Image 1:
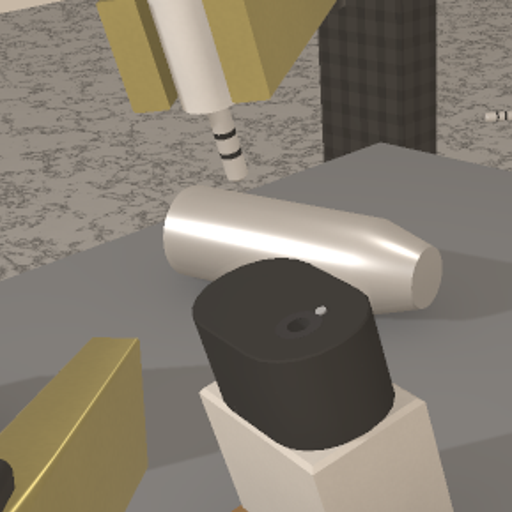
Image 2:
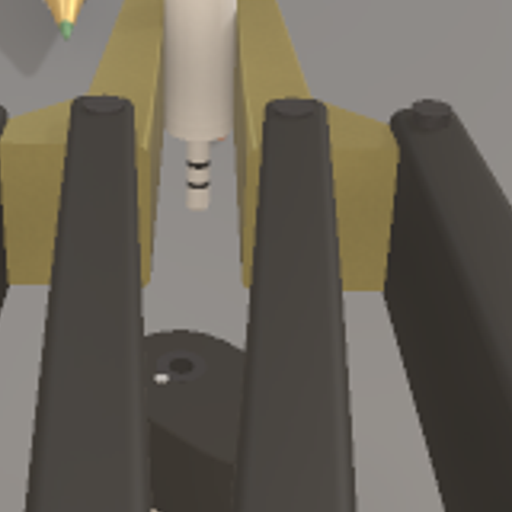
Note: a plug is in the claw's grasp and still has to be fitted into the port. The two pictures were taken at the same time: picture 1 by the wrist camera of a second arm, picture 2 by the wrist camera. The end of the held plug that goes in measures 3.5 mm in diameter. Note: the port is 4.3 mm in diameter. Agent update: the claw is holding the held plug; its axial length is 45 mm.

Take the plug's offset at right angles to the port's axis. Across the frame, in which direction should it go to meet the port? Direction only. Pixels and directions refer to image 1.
right

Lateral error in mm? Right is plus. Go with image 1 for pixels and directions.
-2.1 mm
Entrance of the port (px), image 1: (298, 325)
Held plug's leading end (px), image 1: (238, 177)
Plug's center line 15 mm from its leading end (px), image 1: (212, 92)
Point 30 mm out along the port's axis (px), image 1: (250, 173)
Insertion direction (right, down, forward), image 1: [0.22, 0.78, 0.59]
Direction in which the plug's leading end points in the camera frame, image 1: [0.21, 0.76, 0.61]
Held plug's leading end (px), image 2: (197, 207)
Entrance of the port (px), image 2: (181, 366)
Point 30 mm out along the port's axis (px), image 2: (187, 214)
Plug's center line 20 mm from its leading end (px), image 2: (199, 89)
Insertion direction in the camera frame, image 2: [-0.02, 0.92, 0.38]
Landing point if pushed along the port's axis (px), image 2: (190, 360)
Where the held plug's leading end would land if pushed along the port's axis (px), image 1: (287, 331)

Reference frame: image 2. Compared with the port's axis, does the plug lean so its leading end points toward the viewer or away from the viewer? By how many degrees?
1° toward

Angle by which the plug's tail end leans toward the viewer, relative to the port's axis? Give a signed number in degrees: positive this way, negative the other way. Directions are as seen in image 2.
-1
